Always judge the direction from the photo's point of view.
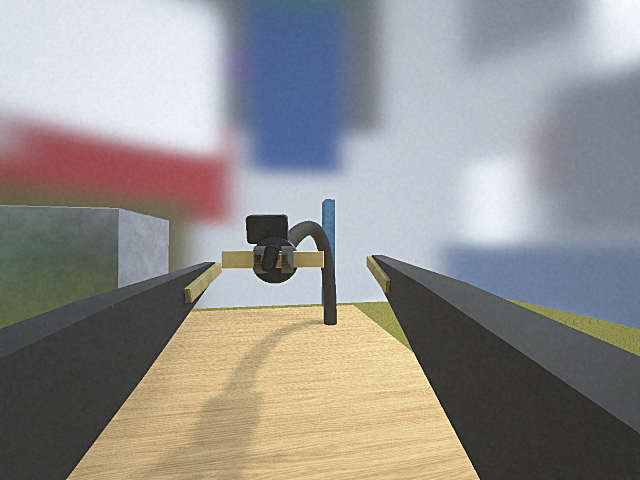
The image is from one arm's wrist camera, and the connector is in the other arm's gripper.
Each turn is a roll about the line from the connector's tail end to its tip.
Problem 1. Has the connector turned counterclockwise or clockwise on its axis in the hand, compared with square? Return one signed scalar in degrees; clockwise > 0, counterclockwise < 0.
12
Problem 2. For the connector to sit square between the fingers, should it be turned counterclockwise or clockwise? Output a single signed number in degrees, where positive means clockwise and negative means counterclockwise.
-12
